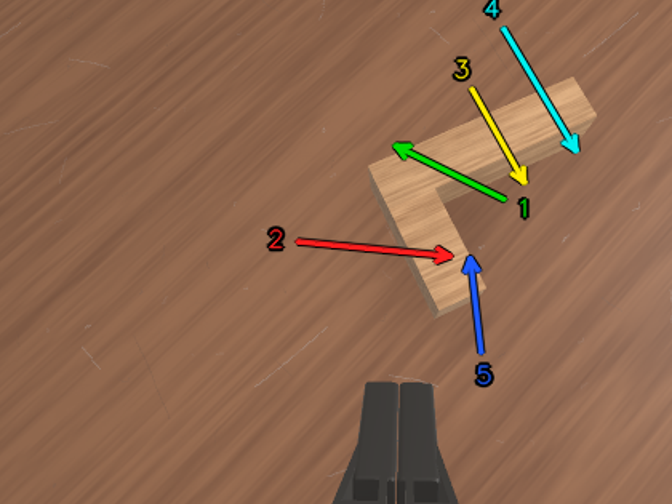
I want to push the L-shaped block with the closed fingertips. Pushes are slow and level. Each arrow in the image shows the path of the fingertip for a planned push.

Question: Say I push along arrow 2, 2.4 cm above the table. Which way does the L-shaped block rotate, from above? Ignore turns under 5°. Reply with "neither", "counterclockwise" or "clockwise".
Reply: counterclockwise
